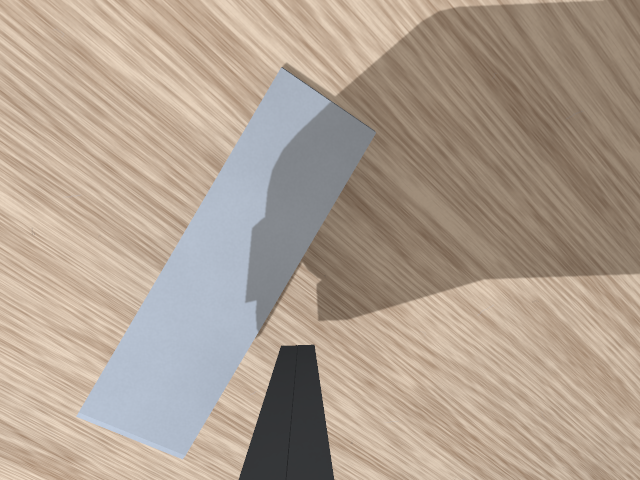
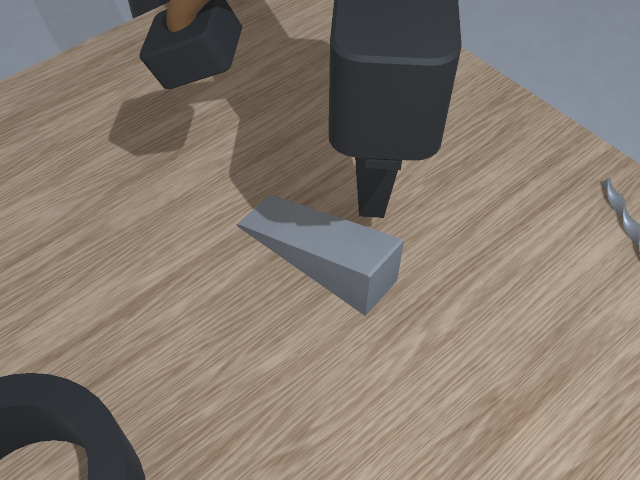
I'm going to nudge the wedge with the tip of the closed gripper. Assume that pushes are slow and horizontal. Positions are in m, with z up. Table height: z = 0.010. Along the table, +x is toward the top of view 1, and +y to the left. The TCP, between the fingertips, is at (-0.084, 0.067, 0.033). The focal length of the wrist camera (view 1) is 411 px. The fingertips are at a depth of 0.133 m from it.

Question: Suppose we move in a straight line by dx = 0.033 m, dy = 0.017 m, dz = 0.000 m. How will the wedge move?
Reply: It slides, and turns counterclockwise by about 25° (seen from above).

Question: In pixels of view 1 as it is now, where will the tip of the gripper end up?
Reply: (238, 270)

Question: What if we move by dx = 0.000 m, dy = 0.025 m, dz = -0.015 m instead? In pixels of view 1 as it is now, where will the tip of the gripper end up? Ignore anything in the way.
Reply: (231, 330)

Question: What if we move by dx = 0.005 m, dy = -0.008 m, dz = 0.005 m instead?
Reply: (324, 358)
